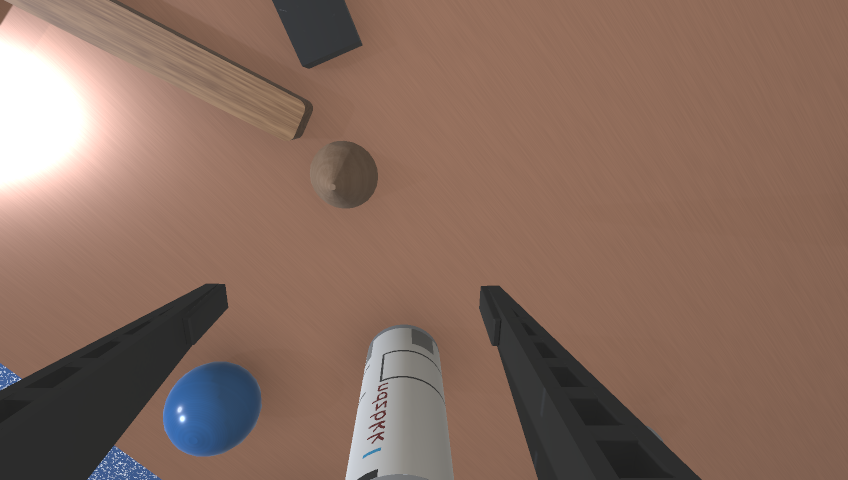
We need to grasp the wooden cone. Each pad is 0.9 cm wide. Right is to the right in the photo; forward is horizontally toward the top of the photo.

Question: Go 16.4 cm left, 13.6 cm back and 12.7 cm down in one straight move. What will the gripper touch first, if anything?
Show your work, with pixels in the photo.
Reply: Path of the gripper's tip: (354, 296) to (158, 395)
Height above the table: 13.7 cm to 1.0 cm
After 20.2 cm, a finger hits the ball at (245, 391).
Answer: The ball
